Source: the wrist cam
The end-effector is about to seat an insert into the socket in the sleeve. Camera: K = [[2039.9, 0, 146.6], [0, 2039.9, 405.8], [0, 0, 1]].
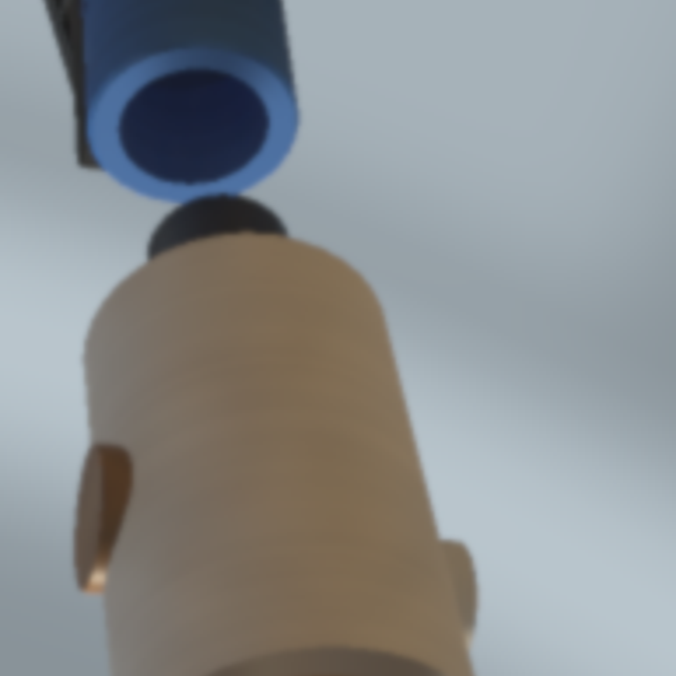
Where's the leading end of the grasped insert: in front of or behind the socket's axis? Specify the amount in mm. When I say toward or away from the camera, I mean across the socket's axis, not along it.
Behind, 3.0 mm
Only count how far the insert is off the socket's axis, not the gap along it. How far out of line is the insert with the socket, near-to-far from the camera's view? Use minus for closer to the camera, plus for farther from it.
+3.0 mm
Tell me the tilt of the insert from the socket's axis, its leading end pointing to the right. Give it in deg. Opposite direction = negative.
-2
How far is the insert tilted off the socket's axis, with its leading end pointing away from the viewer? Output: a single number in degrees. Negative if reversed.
5
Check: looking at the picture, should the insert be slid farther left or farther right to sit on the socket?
Farther left
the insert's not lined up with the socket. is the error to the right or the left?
to the right
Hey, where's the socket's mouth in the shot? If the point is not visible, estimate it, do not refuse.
x=193, y=128
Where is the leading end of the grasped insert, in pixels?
x=217, y=248
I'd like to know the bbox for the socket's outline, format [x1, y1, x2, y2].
[118, 68, 268, 184]
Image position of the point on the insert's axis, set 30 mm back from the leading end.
x=264, y=527
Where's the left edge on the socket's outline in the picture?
x=118, y=135
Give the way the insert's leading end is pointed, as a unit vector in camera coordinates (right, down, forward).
[-0.08, -0.69, 0.72]
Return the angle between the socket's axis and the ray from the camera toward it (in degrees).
41°
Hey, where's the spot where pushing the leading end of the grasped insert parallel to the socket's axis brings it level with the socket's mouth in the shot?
x=208, y=155
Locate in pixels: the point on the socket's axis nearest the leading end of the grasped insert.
x=202, y=221
